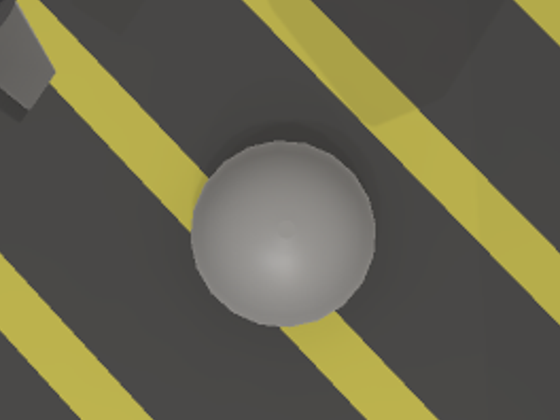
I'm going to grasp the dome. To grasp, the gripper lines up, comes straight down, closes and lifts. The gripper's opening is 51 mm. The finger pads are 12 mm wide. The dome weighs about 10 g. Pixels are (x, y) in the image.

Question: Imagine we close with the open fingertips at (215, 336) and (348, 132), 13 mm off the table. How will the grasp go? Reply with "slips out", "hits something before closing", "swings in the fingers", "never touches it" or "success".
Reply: slips out
